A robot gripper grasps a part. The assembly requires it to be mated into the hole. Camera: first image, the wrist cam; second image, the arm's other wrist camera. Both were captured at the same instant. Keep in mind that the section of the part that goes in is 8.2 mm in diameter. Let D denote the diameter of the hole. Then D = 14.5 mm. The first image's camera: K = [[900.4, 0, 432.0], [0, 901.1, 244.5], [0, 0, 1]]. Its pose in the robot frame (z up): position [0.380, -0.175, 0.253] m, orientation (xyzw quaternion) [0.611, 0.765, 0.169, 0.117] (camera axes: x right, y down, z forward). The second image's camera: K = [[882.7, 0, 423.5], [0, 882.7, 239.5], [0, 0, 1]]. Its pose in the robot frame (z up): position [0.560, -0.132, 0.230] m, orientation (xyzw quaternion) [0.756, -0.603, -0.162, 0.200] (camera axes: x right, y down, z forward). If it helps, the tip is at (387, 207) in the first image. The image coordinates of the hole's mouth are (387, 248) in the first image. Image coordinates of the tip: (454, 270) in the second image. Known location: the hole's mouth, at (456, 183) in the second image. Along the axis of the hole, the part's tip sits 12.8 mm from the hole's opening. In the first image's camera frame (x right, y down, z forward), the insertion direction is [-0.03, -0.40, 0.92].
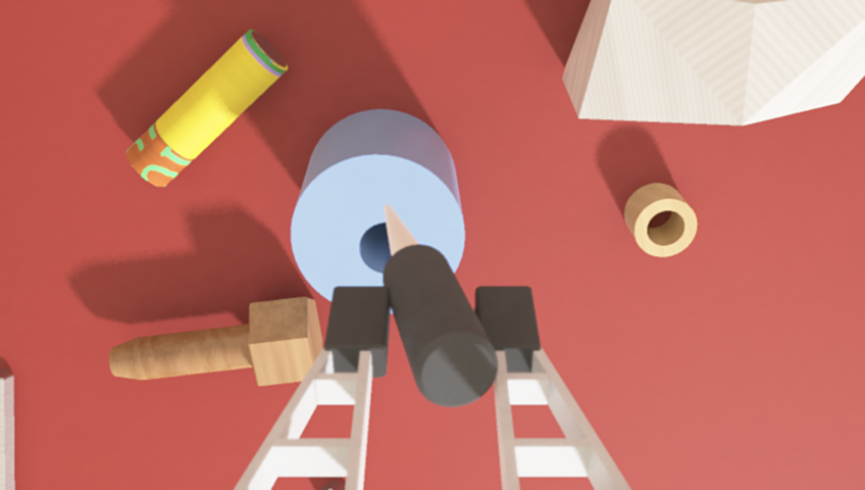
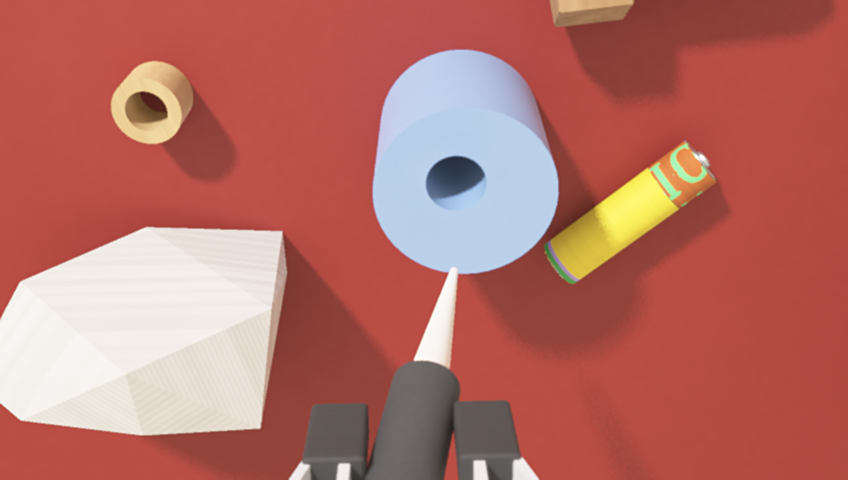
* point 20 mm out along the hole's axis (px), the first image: (385, 282)
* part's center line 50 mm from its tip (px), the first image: (424, 295)
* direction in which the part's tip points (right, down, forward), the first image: [-0.18, -0.36, 0.91]
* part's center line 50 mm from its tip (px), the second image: (418, 418)
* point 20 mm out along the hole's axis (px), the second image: (458, 224)
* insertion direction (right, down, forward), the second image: [0.00, -0.50, 0.87]
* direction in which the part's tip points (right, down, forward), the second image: [0.16, -0.52, 0.84]
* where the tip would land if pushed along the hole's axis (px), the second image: (452, 243)
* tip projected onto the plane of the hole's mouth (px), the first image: (388, 188)
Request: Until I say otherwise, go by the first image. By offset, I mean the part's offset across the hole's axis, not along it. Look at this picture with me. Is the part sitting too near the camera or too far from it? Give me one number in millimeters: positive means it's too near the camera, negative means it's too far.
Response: +16.2 mm
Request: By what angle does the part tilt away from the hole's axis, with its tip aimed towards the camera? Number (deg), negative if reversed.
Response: -3
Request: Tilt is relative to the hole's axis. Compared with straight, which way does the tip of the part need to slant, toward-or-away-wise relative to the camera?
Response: Toward the camera
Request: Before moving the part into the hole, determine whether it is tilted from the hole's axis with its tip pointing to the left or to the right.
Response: left
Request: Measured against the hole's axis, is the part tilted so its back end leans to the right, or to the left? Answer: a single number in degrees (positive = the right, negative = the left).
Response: +9
